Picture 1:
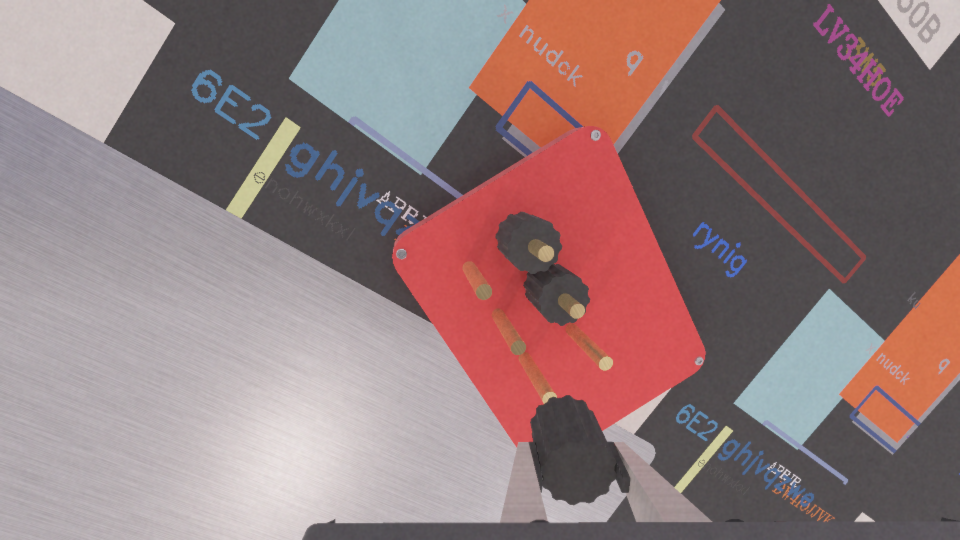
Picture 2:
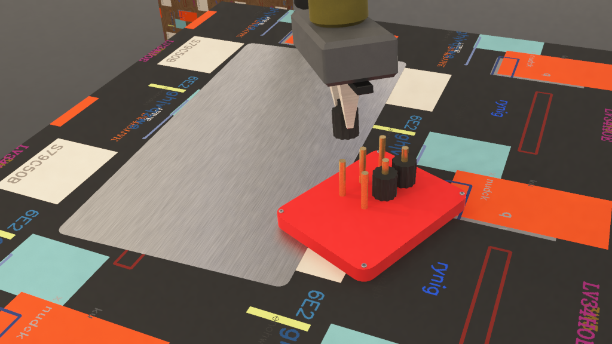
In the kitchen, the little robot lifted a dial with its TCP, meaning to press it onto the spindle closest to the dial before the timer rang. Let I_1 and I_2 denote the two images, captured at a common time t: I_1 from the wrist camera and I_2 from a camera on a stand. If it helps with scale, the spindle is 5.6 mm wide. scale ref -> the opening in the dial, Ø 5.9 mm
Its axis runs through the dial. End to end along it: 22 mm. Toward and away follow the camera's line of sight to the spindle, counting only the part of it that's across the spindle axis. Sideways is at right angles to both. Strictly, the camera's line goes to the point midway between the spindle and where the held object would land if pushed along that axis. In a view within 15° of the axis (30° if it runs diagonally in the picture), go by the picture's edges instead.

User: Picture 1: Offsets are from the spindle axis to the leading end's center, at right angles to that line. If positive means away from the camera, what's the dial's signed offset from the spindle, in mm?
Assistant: -5.5 mm

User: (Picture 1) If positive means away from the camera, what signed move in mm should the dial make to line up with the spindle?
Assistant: +5.5 mm

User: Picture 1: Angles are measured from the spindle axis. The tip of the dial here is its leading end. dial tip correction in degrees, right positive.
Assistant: -8

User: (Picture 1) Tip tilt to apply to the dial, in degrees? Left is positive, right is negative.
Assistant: +8°
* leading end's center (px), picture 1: (562, 424)
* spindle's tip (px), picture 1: (549, 398)
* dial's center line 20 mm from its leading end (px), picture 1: (577, 467)
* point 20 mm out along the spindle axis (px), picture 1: (569, 430)
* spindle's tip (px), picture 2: (342, 160)
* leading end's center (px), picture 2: (346, 134)
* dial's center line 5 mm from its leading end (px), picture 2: (345, 128)
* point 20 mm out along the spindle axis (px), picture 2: (342, 140)
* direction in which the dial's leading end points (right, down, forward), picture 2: [0.08, 0.89, 0.45]
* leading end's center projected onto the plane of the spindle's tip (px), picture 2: (346, 157)
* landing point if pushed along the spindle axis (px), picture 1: (541, 388)

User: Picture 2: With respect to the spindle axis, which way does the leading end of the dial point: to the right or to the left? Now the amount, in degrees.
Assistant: right, 3 degrees

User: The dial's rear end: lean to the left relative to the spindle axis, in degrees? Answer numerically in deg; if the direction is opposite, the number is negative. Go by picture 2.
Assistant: 3

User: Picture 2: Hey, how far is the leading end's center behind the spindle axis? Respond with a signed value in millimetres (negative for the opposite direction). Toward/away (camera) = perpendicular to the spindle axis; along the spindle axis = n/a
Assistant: 4.5
